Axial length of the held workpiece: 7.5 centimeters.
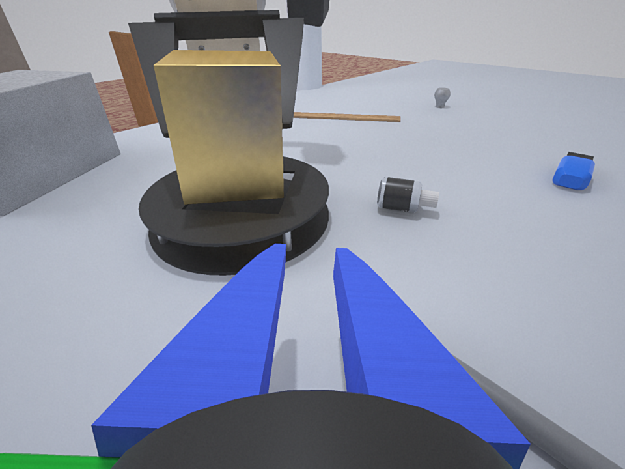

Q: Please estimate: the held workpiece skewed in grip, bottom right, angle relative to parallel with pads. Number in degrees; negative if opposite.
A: -3

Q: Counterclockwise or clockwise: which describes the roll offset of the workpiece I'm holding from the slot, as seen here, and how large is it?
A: Counterclockwise, 18°.

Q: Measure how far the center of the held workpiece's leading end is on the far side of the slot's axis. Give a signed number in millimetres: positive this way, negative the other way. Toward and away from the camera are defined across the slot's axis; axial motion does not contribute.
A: 5

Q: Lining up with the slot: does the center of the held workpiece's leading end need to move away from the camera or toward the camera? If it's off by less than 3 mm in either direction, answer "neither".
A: Toward

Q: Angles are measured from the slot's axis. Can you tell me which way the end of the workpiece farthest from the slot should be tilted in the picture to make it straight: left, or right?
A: Left

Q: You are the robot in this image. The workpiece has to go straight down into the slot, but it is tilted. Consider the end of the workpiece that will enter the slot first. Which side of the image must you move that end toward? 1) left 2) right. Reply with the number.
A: 2

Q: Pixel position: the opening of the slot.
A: (243, 188)

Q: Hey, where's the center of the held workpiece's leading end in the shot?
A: (235, 180)

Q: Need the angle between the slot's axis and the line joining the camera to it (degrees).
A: 63°

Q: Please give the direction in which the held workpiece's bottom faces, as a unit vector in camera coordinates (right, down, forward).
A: [-0.03, 0.82, 0.57]

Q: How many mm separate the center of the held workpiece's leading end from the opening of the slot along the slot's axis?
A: 4 mm

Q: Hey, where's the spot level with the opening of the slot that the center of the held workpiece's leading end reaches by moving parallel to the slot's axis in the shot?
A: (236, 185)
